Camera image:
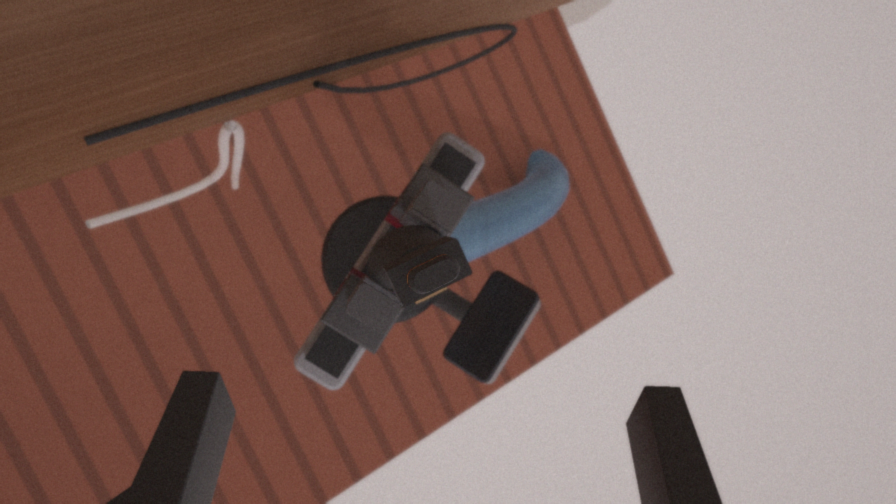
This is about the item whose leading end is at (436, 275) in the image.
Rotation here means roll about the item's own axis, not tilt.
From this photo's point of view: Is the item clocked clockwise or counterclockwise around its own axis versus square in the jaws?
clockwise
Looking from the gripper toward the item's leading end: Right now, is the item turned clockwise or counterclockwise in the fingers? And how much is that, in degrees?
31.6° counterclockwise
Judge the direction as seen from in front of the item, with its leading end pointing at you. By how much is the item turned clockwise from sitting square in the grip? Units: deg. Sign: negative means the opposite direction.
31.6
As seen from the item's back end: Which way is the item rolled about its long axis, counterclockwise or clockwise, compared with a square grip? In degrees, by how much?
31.6° counterclockwise
